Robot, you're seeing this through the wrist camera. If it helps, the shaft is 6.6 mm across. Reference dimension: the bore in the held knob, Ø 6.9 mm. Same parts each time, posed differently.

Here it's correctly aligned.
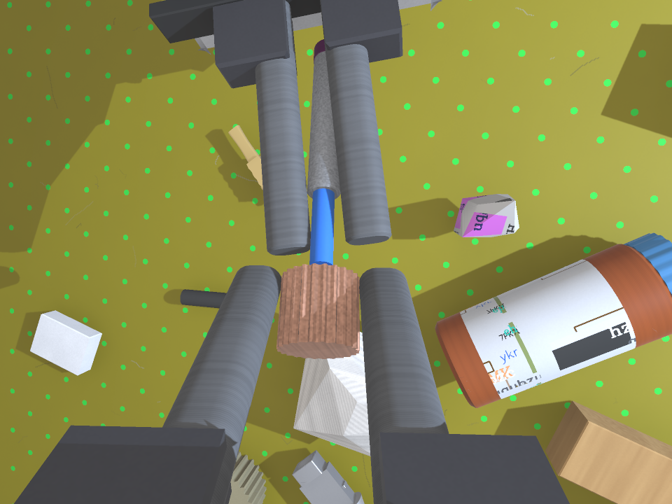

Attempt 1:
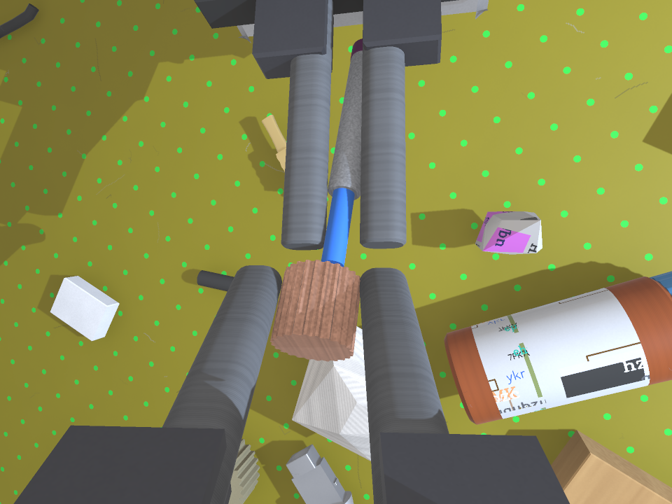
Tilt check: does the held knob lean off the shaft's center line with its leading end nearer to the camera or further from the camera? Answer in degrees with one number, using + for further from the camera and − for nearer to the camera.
5
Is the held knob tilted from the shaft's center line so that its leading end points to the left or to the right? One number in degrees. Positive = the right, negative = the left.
0
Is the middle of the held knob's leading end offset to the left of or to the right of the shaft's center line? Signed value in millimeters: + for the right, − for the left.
-1.9

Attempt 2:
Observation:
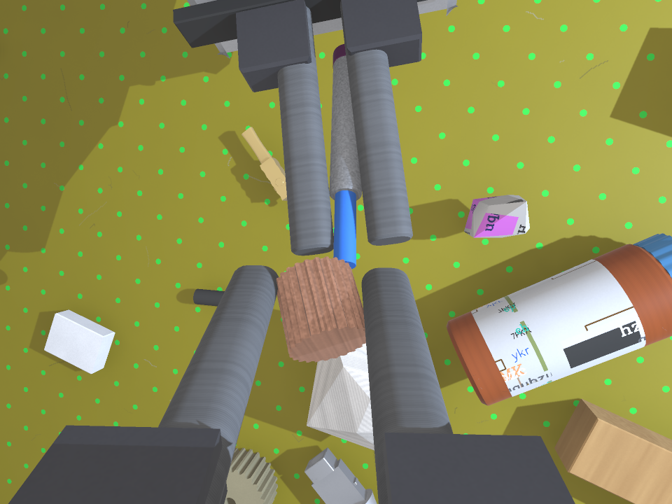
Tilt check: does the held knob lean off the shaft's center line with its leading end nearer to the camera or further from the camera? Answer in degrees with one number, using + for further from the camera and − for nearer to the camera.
8
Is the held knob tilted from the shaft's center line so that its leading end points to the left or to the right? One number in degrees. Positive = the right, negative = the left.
-15
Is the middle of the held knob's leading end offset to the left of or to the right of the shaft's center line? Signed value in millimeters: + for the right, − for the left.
-8.7

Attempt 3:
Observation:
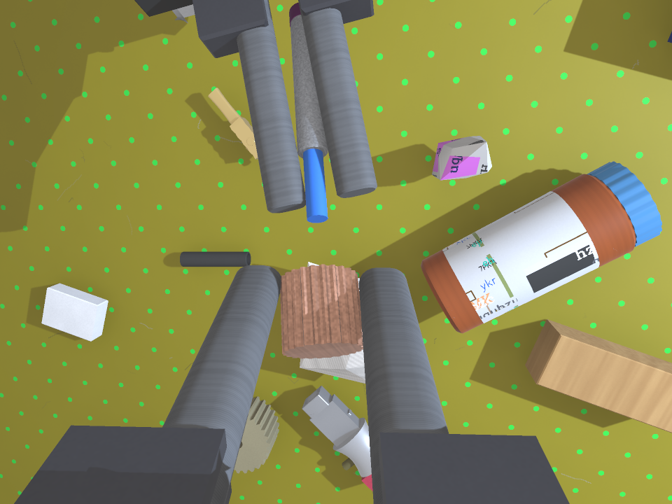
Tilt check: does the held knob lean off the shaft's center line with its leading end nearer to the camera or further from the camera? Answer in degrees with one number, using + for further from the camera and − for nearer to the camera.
4
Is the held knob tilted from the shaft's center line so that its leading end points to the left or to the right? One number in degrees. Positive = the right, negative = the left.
0
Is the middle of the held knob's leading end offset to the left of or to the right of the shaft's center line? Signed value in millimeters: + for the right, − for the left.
-0.8

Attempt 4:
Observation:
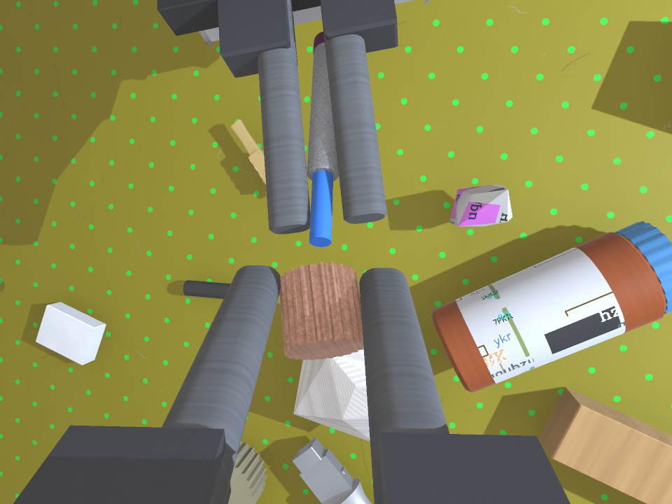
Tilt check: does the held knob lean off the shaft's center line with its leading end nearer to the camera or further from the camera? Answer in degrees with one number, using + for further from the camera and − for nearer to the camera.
1
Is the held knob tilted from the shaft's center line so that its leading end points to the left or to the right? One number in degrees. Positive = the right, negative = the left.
-8
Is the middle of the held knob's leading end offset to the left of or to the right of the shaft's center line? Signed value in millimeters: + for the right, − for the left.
-0.3

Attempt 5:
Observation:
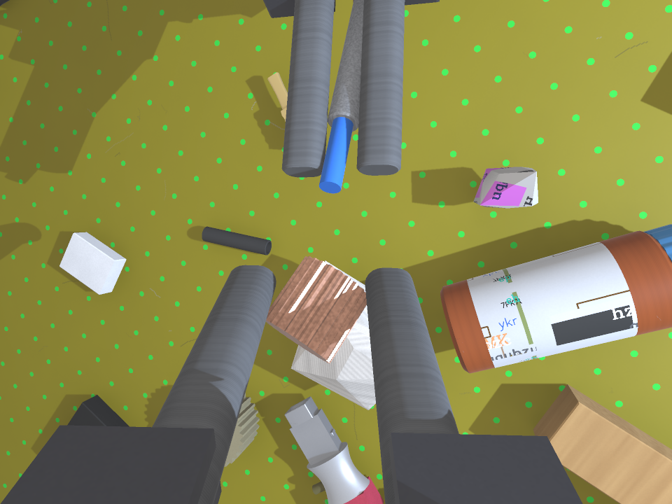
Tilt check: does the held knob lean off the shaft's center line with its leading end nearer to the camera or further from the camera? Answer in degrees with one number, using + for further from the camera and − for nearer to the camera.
-7
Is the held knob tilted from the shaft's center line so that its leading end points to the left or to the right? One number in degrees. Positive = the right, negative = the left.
22
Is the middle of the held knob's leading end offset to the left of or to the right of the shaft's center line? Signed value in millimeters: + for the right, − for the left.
6.8

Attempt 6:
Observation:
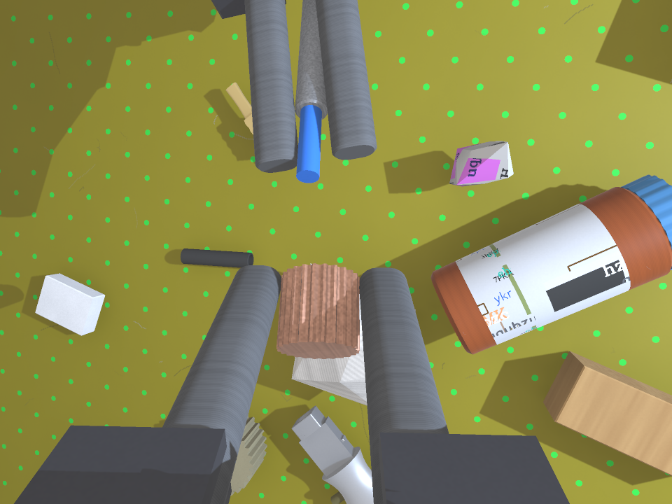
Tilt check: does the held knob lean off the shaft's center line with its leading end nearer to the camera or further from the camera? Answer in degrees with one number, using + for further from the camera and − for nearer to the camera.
0
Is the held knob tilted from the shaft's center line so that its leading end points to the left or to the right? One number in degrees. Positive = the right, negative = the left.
0
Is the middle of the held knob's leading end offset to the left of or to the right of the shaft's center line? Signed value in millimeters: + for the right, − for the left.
4.9
